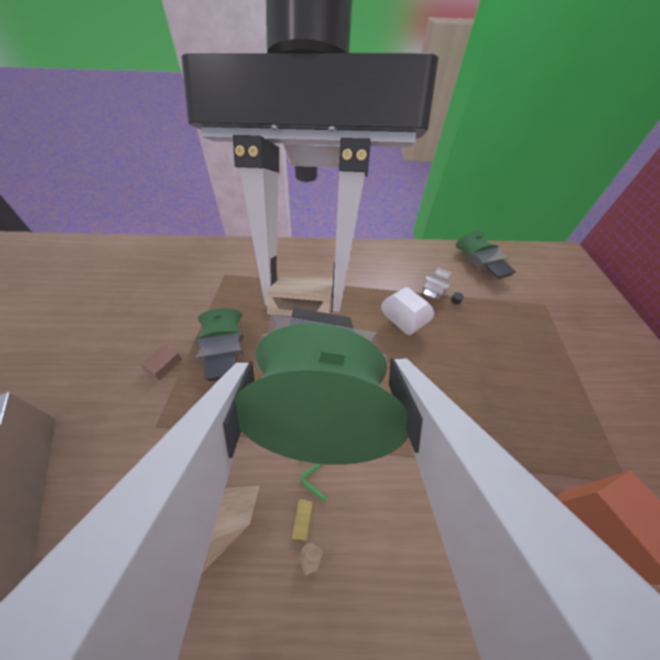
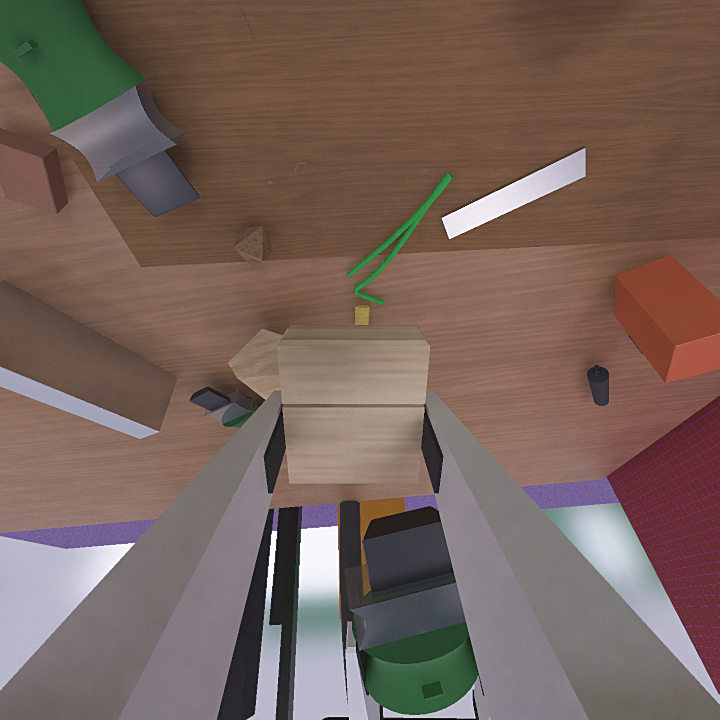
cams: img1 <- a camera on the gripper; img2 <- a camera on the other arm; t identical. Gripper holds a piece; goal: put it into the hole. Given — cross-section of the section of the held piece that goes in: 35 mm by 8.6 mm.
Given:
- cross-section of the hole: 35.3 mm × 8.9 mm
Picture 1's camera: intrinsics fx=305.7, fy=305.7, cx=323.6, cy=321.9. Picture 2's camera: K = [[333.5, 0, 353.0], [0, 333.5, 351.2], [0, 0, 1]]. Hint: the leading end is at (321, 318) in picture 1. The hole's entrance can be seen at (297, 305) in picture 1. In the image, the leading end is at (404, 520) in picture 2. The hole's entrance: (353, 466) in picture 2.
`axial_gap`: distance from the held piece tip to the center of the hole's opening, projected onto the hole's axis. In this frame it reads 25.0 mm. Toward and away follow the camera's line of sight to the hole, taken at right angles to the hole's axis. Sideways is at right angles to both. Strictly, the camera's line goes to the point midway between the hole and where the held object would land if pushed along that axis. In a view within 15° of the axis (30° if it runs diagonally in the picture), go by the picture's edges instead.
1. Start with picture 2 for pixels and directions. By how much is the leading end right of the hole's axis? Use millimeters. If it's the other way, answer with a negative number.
+20
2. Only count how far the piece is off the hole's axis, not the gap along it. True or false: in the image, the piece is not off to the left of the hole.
True
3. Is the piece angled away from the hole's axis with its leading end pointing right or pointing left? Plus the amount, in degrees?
8 degrees left
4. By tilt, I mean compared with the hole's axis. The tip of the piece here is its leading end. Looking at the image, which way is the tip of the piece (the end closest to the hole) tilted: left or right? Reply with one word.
left
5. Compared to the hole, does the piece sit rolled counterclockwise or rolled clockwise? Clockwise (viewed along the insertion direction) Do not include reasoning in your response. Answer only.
clockwise
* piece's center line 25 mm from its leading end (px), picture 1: (321, 335)
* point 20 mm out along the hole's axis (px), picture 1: (291, 315)
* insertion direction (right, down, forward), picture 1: [0.13, -0.36, 0.92]
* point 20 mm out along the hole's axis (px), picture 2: (353, 508)
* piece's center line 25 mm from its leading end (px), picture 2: (409, 565)
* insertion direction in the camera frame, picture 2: [0.00, -0.93, -0.37]
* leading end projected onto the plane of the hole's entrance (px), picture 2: (407, 469)
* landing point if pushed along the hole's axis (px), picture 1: (326, 305)
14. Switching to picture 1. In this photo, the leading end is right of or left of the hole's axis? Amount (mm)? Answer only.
17 mm right
